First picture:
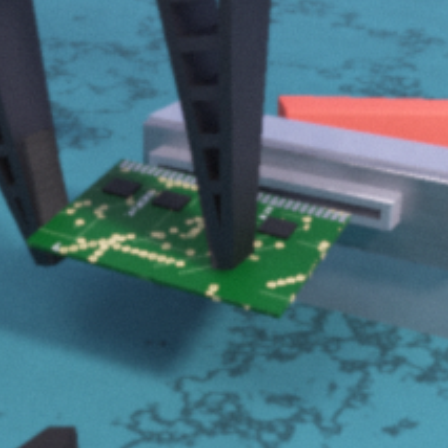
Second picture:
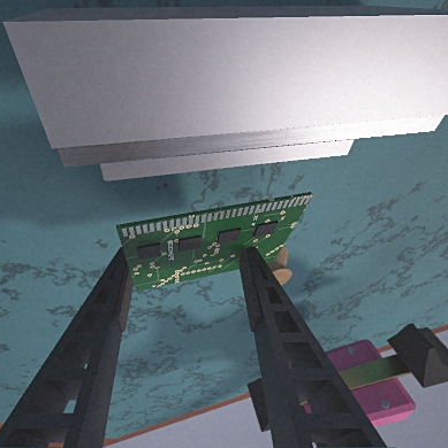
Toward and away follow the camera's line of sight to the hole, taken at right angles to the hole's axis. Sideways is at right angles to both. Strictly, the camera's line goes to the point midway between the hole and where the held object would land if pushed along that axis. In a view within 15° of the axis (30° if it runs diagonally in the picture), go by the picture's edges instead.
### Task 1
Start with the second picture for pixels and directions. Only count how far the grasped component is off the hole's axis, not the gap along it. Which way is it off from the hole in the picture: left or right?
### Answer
Left
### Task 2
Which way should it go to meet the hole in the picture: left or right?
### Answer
Right
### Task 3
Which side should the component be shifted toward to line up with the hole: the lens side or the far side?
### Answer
the far side
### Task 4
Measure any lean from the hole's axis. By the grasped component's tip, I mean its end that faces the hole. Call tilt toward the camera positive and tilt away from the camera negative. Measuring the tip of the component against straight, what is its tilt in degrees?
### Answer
+10°
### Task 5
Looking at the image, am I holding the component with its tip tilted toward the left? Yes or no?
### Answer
No
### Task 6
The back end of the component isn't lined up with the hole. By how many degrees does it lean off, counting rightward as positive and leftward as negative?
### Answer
-4°
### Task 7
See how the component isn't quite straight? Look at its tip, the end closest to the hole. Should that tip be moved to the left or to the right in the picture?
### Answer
Left
